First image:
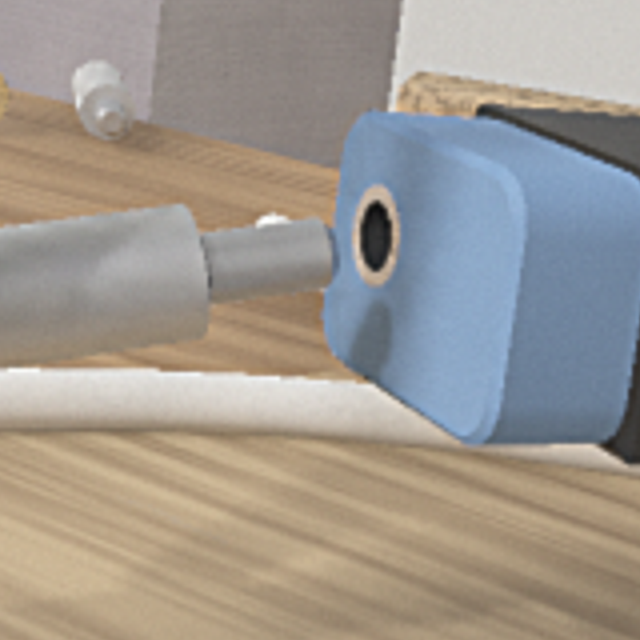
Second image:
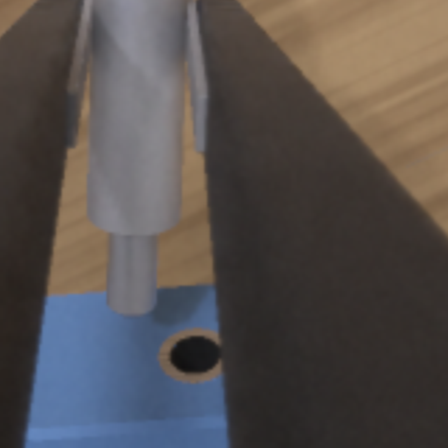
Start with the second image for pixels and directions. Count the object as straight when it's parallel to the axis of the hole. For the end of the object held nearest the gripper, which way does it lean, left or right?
right

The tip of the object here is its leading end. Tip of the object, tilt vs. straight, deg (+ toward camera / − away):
11°

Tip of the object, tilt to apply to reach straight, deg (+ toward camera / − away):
-11°

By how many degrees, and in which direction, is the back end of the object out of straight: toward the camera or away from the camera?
11°, away from the camera

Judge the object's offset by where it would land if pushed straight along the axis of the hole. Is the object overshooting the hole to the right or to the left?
left

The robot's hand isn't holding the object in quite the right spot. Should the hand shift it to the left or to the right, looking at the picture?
It should shift it to the right.
